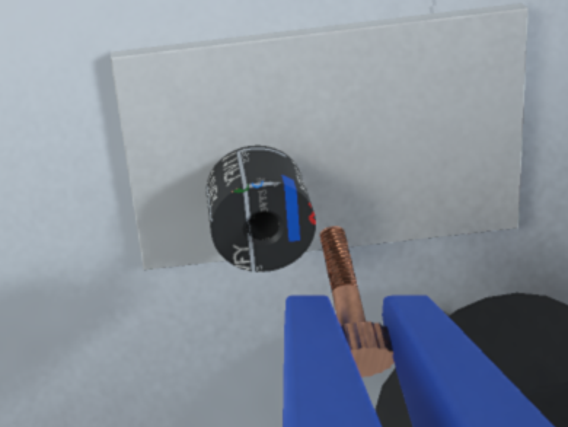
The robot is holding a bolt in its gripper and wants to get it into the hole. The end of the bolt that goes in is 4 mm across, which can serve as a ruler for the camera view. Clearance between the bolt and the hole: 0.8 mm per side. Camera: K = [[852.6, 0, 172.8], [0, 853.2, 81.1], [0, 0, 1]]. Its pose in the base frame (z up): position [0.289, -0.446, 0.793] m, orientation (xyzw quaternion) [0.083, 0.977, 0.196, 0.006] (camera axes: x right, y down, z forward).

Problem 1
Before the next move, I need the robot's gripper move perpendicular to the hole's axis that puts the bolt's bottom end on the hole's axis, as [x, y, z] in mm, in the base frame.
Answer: [9.8, 3.9, 0.0]
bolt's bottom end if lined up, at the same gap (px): (271, 263)
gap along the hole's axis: 10 mm
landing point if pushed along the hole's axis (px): (319, 198)
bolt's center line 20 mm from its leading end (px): (360, 357)
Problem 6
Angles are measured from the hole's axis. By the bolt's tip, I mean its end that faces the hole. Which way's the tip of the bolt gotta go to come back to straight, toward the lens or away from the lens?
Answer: Away
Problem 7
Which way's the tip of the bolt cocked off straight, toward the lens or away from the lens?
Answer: Toward
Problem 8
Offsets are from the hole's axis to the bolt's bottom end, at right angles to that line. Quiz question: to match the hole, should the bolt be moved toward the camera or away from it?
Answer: Away from it
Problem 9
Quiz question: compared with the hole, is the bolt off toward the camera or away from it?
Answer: Toward it
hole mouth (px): (263, 228)
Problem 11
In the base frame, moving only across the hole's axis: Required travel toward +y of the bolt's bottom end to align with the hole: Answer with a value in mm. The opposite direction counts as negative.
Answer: 4
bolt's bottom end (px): (331, 232)
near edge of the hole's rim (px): (259, 214)
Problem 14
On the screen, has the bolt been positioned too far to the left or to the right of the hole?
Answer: It has been positioned too far to the right.
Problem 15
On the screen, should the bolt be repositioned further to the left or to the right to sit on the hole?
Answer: It should be repositioned further to the left.
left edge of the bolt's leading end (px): (318, 235)
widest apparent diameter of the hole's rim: 34 px
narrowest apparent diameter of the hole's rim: 29 px
